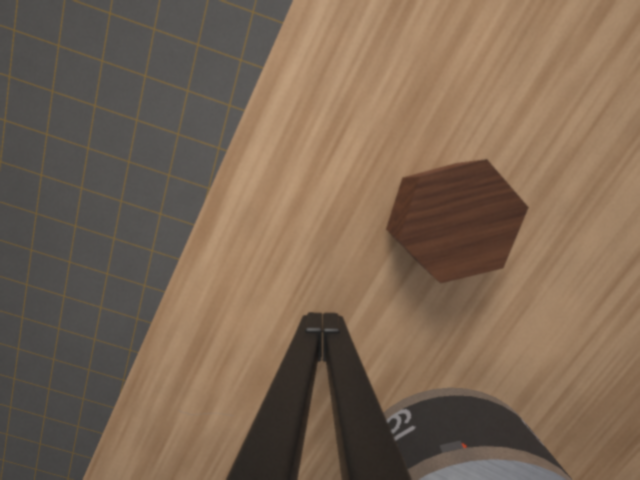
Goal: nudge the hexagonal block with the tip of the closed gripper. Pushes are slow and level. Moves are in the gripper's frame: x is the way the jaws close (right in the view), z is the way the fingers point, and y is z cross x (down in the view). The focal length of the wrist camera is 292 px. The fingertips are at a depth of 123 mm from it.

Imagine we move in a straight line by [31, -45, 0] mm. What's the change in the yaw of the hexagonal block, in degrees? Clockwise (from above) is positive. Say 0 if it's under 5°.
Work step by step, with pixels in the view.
The push goes from [322, 327] to [403, 222].
In the view, it goes mostly up.
The center of mass is at [449, 219]. Projected to the push's height, it's at [443, 217].
The push's line passes left of the center of mass.
Pushing up, left of the center of mass, turns it clockwise.
Answer: 16

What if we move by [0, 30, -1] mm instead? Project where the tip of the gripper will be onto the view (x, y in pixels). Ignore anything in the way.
[321, 390]

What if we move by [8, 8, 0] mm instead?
[341, 344]
